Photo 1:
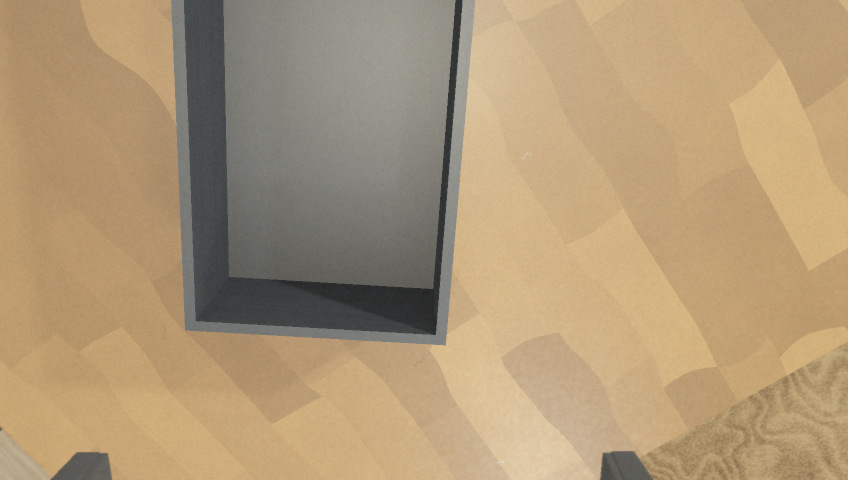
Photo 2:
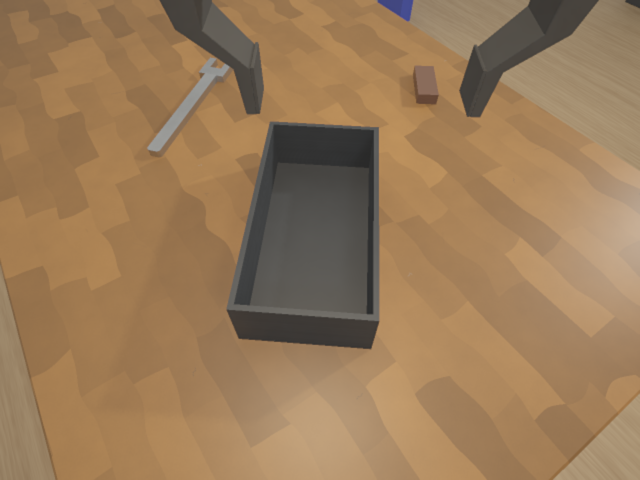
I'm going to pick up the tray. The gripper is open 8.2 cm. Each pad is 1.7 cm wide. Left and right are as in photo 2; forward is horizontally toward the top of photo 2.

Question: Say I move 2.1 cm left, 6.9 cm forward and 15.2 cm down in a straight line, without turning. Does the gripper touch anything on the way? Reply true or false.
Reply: true
